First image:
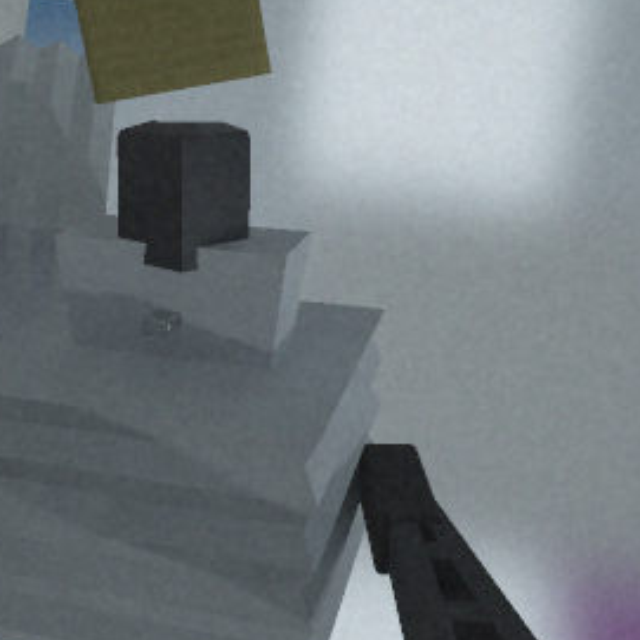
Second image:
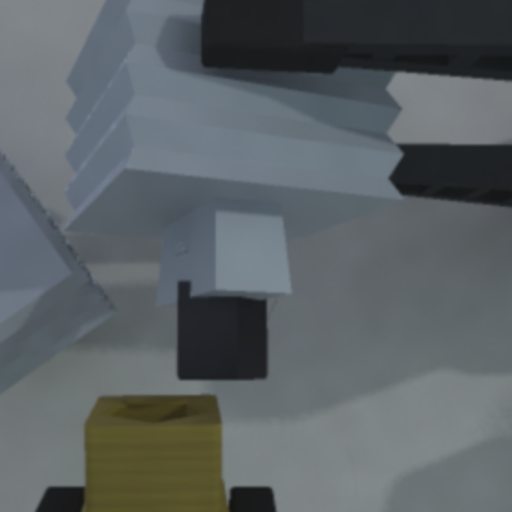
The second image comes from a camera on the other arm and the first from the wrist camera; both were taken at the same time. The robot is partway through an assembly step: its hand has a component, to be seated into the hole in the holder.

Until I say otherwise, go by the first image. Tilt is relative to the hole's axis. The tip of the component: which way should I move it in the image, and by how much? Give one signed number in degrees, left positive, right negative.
10.7°
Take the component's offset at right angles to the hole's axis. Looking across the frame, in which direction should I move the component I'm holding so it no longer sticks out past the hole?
To the right.
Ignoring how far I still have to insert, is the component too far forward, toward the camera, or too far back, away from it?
It's too far forward.
